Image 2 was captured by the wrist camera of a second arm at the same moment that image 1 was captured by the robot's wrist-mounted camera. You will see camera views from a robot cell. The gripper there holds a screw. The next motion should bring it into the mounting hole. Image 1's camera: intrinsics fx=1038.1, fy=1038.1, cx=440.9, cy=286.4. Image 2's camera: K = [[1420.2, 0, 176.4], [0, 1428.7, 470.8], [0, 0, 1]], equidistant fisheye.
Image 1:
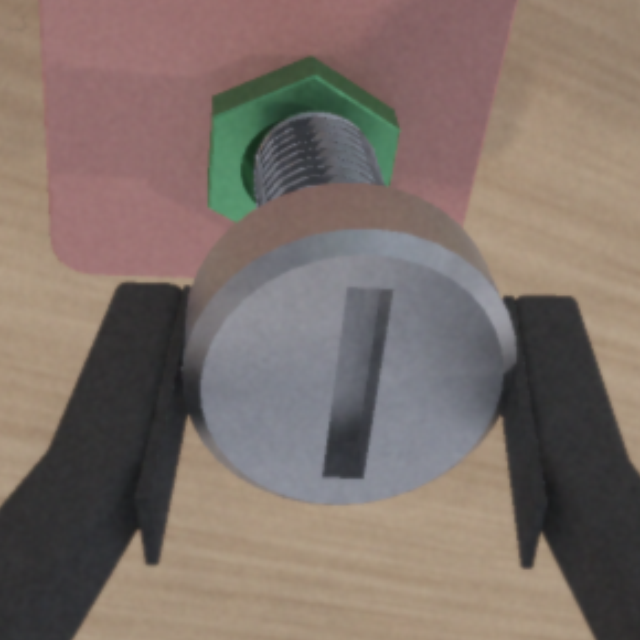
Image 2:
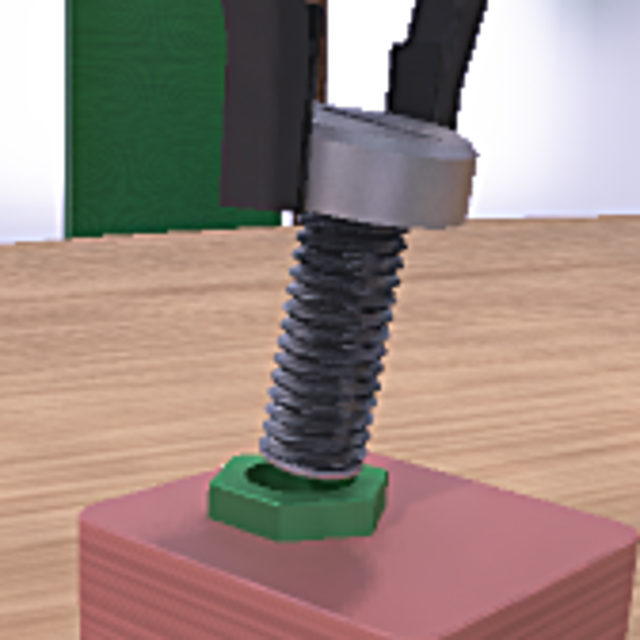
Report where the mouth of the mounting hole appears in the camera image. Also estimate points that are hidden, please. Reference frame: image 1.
[303, 170]
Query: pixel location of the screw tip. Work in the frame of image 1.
[315, 166]
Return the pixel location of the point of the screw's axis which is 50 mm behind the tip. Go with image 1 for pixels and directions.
[345, 330]
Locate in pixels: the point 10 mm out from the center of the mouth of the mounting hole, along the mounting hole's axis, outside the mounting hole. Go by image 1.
[308, 204]
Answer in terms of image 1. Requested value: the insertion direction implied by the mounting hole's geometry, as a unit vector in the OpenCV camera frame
[-0.18, -0.63, 0.76]
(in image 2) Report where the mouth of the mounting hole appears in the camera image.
[300, 475]
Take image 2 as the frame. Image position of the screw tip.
[311, 460]
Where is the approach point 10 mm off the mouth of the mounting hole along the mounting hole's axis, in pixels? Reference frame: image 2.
[302, 423]
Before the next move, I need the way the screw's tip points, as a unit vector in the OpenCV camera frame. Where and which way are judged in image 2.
[-0.14, 0.92, 0.38]
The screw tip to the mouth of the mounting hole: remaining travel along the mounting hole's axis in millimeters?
4.0 mm
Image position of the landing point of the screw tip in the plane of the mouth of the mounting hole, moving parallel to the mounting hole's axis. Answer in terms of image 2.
[310, 481]
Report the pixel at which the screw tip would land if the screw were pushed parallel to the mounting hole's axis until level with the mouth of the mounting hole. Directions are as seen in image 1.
[313, 152]
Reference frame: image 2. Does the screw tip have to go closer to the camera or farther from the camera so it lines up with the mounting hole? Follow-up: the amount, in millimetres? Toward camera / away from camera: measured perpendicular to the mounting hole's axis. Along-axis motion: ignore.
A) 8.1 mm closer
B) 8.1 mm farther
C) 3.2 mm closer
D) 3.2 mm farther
D
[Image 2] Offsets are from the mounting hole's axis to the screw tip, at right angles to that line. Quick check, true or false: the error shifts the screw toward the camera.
True
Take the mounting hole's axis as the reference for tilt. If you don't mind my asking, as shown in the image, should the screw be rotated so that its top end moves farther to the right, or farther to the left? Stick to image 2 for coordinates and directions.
Its top end should move 7.8° farther to the left.
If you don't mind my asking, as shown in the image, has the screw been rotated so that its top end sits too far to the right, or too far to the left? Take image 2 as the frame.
Its top end sits 7.8° too far to the right.
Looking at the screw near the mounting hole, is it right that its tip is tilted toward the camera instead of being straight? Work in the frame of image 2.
No
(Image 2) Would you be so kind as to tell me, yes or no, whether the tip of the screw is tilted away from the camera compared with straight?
Yes
